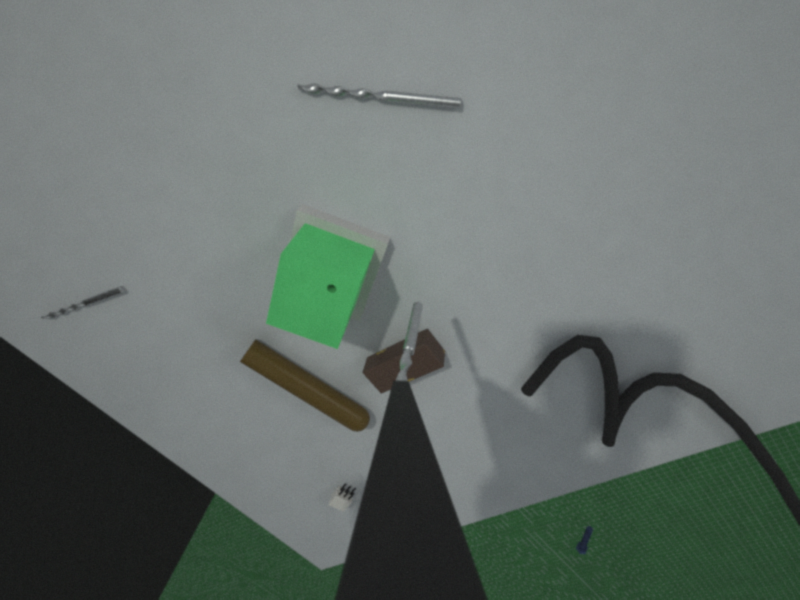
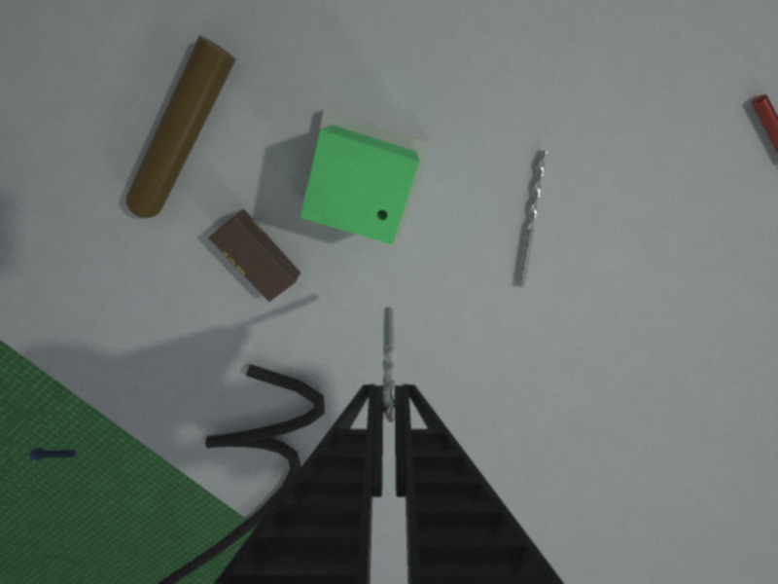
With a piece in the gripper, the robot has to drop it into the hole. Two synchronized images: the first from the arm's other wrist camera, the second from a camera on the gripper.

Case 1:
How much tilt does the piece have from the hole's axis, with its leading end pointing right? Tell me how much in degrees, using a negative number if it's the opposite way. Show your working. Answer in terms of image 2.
Leading end at (388, 310)
50 mm back along its center line: (388, 392)
If it were straight, that would be at (384, 392)
The difference has a component of 4.5 px right
At about 3.69 px/mm, that's 4.5 / 3.69 = 1.2 mm
Its tail end leans asin(1.2 / 50) = 1° that way, so its leading end points left
Answer: -1
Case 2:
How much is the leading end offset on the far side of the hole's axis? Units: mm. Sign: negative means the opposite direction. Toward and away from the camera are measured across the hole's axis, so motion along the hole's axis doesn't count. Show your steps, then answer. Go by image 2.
Image 2: leading end at (388, 310), hole at (382, 215)
Image 1: leading end at (417, 305), hole at (331, 288)
Let g be the gap along the axis, d the offset away from image 2's camera, and s the offset to the right in image 2
s ≈ 5.1 mm
In image 2 it looks 34.5 mm out along the axis: 0.25 g + 0.97 d - 0.06 s = 34.5
In image 1 it looks -8.6 mm out along the axis: 0.58 g - 0.29 d - 0.76 s = -8.6
Solving: g = 8.7 mm, d = 33.6 mm
Answer: 33.6
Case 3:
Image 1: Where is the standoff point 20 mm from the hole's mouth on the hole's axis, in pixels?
(316, 318)
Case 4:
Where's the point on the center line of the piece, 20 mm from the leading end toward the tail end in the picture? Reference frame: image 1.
(411, 338)
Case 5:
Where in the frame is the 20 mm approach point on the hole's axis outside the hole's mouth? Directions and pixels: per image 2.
(380, 230)
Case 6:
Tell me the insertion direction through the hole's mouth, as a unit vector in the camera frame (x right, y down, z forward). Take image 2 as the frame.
[0.02, -0.40, 0.91]
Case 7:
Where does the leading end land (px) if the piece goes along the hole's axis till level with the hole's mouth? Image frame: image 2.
(388, 300)
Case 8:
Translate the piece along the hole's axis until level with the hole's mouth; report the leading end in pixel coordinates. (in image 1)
(420, 292)
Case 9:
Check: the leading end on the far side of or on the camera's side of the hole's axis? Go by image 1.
Camera's side
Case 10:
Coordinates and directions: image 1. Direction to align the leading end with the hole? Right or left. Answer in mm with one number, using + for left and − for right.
32.0
